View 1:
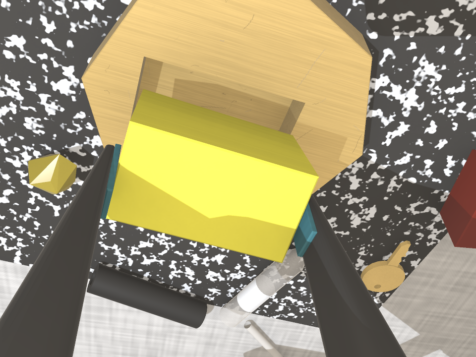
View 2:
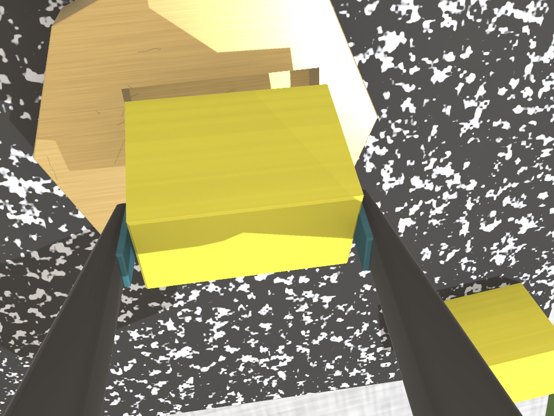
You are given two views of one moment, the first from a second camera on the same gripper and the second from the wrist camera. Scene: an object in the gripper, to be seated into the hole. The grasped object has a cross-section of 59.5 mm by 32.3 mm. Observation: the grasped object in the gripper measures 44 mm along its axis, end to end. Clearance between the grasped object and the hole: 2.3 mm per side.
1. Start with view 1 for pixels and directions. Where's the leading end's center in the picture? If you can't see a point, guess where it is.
(207, 151)
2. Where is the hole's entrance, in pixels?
(213, 119)
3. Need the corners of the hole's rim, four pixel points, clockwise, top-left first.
(143, 56), (305, 102), (272, 172), (127, 134)
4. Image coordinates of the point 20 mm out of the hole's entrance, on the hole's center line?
(211, 149)
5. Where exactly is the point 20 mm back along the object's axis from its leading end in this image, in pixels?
(209, 169)
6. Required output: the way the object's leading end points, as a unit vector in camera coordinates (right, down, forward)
[-0.09, -0.38, 0.92]
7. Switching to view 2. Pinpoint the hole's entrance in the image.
(227, 129)
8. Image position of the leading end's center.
(229, 130)
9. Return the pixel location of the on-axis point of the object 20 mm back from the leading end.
(237, 178)
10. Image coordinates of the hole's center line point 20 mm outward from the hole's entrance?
(233, 158)
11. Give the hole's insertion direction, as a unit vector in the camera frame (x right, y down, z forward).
[-0.15, -0.56, 0.82]
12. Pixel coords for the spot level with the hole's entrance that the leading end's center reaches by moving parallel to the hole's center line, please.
(226, 112)
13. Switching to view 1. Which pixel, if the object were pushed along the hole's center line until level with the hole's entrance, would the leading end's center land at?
(209, 131)
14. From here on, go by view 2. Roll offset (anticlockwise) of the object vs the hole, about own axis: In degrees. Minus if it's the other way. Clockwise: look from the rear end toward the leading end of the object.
-2
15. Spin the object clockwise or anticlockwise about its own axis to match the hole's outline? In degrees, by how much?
2° anticlockwise
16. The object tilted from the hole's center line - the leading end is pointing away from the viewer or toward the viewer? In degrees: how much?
18° toward
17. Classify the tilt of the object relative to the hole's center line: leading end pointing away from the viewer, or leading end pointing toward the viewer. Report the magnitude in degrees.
18° toward
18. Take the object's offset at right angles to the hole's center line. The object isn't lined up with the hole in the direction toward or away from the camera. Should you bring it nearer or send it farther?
Farther
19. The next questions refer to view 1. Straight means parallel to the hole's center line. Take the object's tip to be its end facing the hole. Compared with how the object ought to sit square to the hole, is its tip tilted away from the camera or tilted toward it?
Away from the camera
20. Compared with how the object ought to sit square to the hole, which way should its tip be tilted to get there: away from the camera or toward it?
Toward it
